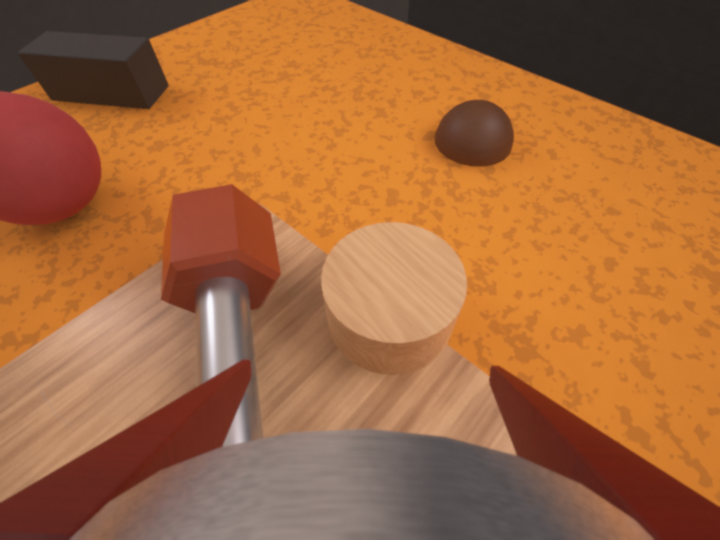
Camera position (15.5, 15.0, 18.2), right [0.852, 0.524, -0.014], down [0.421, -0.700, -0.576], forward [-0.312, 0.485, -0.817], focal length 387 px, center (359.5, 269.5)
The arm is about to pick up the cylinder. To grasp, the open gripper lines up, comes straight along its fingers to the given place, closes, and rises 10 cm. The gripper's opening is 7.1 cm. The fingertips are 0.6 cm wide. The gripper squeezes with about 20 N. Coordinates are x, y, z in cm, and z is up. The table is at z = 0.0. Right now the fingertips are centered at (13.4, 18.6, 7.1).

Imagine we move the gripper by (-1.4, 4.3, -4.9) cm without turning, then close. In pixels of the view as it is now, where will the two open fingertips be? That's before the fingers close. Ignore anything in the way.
(314, 315) and (466, 318)

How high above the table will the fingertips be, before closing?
2.2 cm

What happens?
It's held firmly, and lifts cleanly.

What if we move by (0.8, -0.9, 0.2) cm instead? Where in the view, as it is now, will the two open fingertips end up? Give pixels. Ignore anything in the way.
(251, 405) and (508, 412)
